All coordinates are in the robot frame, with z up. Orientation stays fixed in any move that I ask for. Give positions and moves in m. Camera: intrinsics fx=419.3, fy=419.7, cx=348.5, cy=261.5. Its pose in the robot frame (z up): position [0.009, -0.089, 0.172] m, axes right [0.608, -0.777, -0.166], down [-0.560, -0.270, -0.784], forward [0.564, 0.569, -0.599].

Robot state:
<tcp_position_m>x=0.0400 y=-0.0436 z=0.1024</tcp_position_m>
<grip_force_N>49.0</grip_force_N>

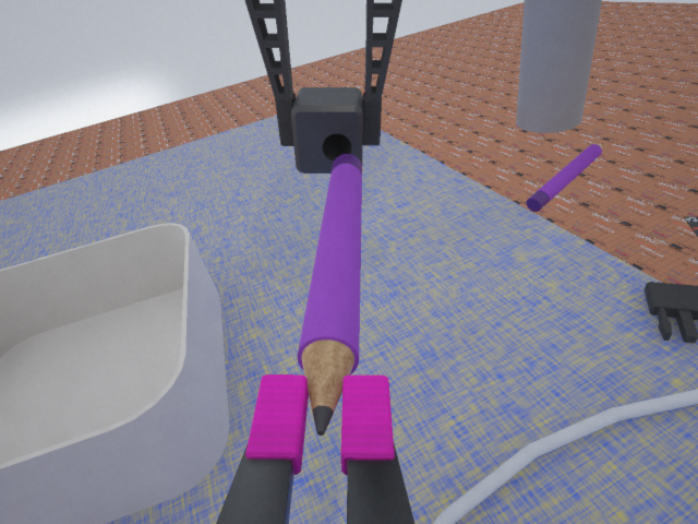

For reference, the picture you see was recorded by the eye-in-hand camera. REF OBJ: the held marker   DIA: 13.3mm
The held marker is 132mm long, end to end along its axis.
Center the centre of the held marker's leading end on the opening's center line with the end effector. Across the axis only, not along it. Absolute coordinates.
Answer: x=0.0372 y=-0.0400 z=0.1054
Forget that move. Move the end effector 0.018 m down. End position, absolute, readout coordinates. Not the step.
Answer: x=0.0400 y=-0.0436 z=0.0844
